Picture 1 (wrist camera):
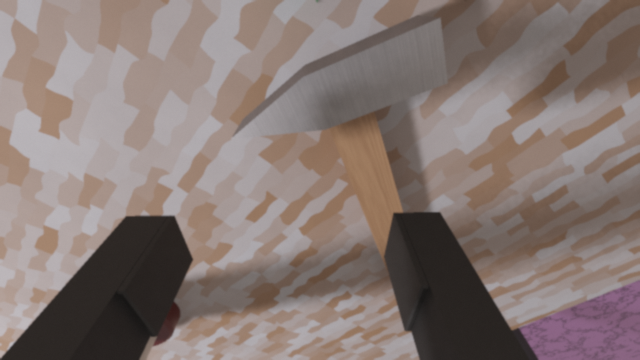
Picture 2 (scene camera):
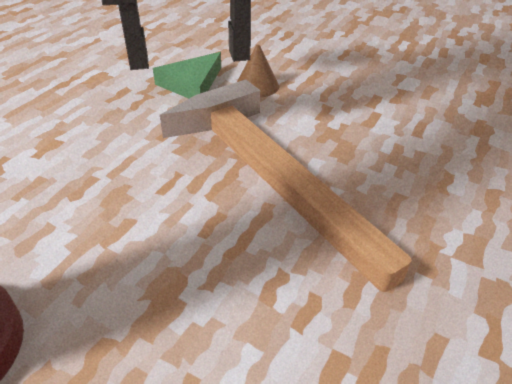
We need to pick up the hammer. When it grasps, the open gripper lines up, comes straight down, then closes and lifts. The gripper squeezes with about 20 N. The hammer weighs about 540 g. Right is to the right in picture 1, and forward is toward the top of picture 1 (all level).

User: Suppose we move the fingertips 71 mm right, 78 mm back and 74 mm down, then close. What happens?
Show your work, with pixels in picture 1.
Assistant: Open fingertips: [350, 234] and [442, 233]
Their height above the table: 10 mm
Way in: clear.
The fingers overlap it by 10 mm from their tips.
Width at the pads: 35 mm
Once gripped, the pads press on it about 10° from head-on.
Weight: about 540 g
Center of mass: [355, 113], 102 mm horizontally from the middle of where it's gripped
That's more twist than the pads can resist.
Answer: It swings in the fingers, since they grip too far from its center of mass.

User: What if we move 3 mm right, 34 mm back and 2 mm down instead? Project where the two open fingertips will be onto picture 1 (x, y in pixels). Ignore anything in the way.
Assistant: [216, 290] and [380, 287]
